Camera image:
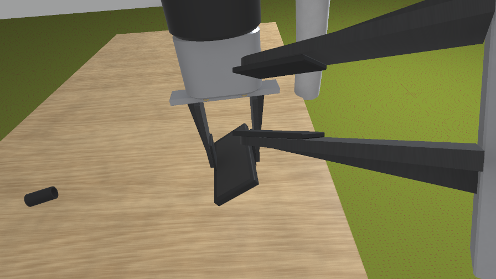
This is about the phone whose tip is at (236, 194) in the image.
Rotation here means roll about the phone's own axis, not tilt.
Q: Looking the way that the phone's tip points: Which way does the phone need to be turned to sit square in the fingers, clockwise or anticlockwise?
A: anticlockwise
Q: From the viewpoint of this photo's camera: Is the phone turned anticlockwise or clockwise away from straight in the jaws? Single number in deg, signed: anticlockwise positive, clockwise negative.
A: +31
